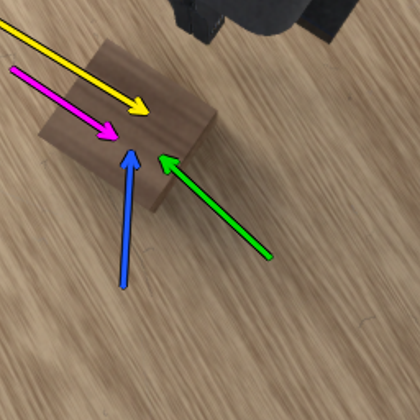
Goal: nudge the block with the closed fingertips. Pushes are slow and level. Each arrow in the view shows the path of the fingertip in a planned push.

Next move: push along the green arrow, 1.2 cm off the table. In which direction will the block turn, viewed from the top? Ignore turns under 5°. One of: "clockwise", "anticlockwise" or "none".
none
